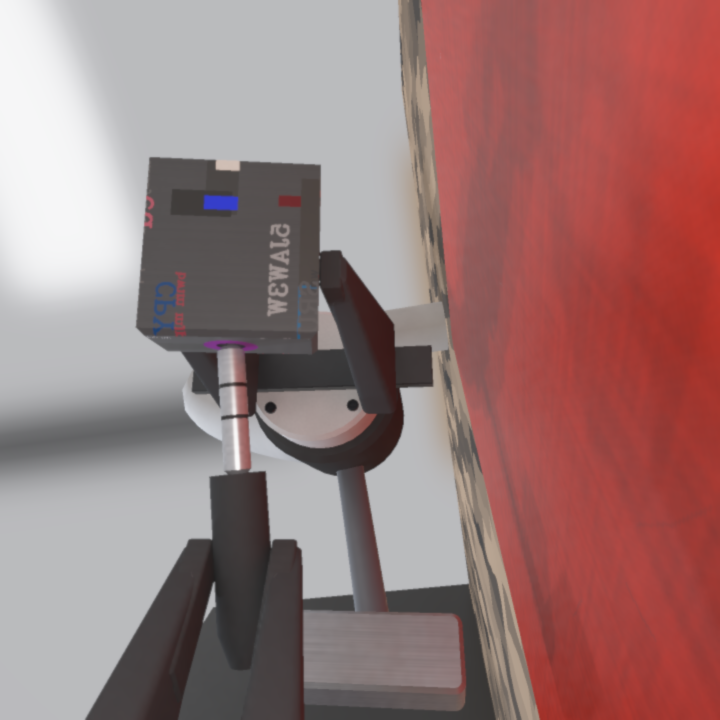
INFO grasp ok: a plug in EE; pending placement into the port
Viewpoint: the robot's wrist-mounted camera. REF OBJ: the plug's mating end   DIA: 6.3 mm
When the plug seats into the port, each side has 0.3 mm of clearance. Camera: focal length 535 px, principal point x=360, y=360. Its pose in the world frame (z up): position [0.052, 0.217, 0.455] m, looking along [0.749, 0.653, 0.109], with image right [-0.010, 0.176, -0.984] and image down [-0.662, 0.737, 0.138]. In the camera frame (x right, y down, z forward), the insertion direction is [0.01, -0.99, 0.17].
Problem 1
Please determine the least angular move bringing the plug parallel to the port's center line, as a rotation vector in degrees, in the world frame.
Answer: [4, 5, 1]
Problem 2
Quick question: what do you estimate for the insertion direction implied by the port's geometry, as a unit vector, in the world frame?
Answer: [0.78, -0.61, -0.12]
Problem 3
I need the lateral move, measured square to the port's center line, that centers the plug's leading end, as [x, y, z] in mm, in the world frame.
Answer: [0.1, 0.1, 0.0]
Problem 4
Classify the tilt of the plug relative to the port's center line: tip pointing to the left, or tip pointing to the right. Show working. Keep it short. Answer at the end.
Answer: Tip at x=230, y=347
50 mm back along its center line: x=243, y=563
If it were straight, that would be at x=220, y=564
The difference has a component of 22.9 px to the right
At about 4.56 px/mm, that's 22.9 / 4.56 = 5.0 mm
Its back end leans asin(5.0 / 50) = 6° that way, so its tip points to the left
Answer: Left
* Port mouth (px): x=230, y=345
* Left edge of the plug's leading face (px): x=221, y=347
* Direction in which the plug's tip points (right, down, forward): [-0.10, -0.98, 0.17]
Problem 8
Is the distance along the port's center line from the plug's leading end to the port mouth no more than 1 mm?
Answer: Yes
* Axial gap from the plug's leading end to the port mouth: 0.4 mm
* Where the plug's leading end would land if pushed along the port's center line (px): x=230, y=345
